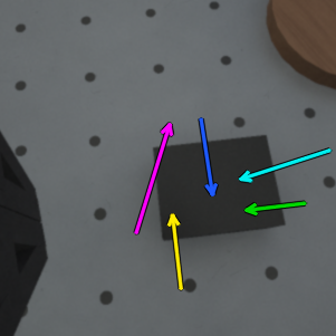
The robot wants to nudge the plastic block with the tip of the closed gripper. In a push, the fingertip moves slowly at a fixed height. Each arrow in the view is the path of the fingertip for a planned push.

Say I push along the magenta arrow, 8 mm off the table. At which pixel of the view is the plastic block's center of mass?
[213, 189]

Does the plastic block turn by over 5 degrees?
Yes
